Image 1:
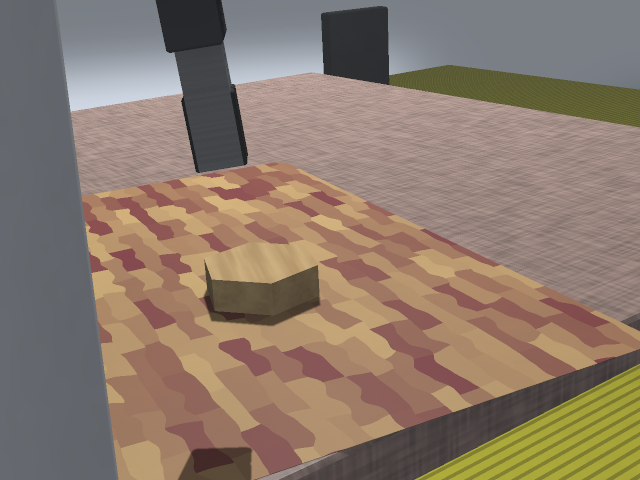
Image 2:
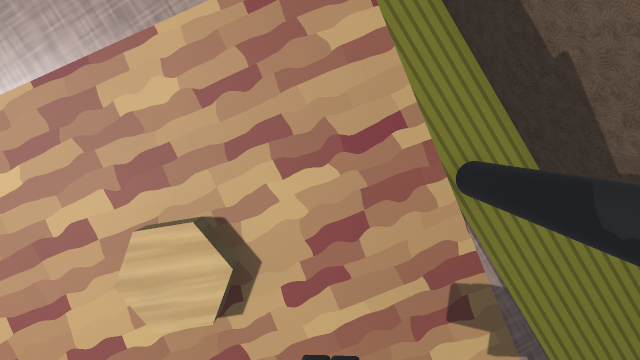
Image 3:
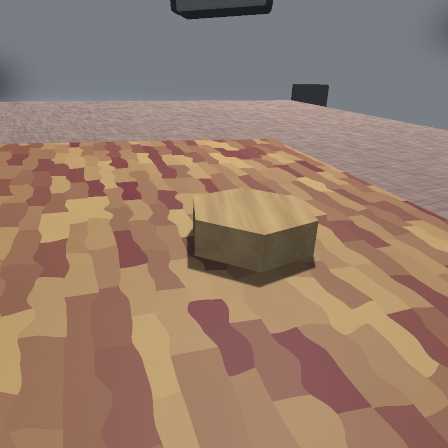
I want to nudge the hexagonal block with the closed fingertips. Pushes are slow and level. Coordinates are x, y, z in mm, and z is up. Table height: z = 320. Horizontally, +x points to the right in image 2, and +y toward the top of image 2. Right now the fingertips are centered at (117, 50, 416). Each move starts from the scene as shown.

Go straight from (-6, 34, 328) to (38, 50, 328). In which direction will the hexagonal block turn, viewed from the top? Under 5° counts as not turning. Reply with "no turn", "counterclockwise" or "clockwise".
counterclockwise

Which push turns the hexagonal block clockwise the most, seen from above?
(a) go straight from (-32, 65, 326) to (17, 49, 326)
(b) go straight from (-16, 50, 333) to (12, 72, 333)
(b)

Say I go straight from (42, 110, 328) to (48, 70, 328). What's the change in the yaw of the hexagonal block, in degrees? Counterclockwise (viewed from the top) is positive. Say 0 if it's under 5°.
-27

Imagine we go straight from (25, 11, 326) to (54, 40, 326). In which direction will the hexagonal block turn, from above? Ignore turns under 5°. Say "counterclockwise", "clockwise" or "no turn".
counterclockwise

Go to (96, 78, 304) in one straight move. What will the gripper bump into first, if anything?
The table

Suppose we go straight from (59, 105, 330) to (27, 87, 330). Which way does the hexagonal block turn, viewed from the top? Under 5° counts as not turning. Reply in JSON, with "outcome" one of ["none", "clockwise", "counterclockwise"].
{"outcome": "counterclockwise"}

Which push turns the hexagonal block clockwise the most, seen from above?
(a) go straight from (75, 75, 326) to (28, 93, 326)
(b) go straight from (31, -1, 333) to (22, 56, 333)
(b)

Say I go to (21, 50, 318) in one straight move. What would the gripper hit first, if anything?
The hexagonal block
